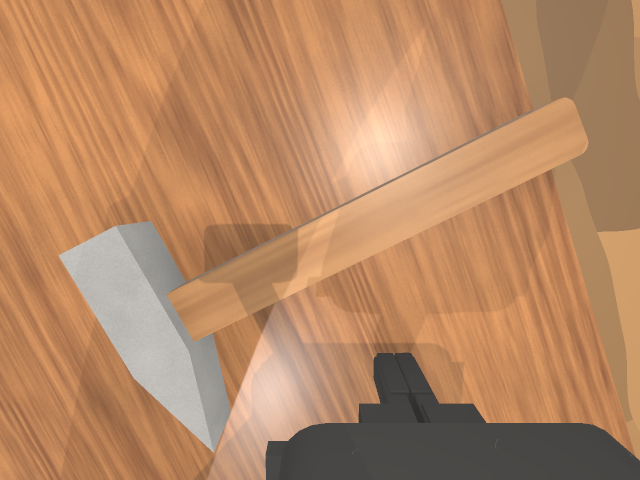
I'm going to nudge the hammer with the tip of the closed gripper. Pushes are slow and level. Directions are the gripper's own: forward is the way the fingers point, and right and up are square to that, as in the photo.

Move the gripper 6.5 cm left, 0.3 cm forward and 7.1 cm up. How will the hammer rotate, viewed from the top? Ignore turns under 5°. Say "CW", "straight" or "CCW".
CCW

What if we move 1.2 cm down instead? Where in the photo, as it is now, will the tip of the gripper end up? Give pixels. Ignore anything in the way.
(392, 389)

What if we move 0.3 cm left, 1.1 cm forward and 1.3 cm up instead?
(382, 331)

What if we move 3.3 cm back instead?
(413, 417)
